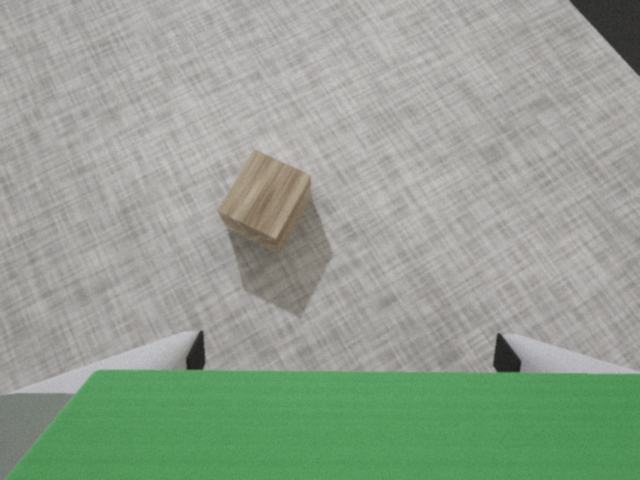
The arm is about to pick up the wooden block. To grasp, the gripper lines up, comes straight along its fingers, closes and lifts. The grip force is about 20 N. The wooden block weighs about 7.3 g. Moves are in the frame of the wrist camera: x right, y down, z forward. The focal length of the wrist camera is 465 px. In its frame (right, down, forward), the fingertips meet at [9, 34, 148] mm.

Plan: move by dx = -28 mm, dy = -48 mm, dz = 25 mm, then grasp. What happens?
It's held firmly, and lifts cleanly.

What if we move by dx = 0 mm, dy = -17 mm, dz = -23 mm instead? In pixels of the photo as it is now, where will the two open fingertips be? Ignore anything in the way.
[184, 302] and [526, 304]

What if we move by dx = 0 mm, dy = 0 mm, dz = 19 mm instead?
[217, 334] and [474, 336]

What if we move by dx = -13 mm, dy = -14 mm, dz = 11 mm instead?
[174, 299] and [444, 301]

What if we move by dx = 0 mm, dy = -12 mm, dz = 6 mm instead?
[209, 307] and [488, 309]
